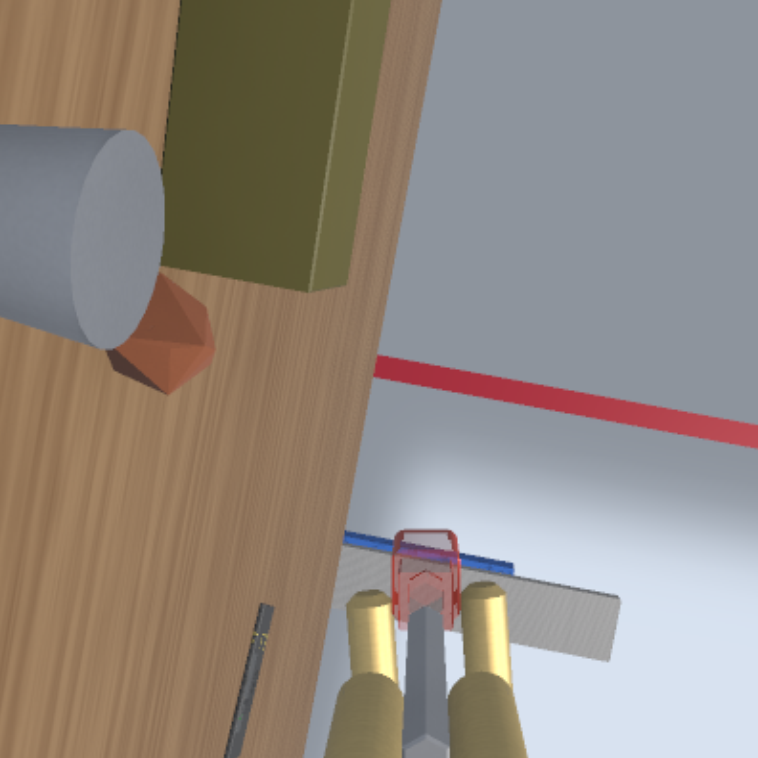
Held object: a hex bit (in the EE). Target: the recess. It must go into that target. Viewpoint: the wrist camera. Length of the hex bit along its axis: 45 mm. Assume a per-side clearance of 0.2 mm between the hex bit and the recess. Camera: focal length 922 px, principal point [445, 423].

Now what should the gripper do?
It's lined up and straight, so slide it straight in.
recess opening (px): [425, 601]
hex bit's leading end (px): [425, 623]
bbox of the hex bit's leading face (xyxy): [408, 605, 442, 641]
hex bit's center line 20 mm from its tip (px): [425, 673]
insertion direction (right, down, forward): [-0.02, -0.13, 0.99]
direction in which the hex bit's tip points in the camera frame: [-0.02, -0.13, 0.99]
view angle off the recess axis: 19 deg
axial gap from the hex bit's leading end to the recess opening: 11.0 mm
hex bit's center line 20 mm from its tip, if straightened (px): [425, 673]
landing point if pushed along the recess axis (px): [425, 601]
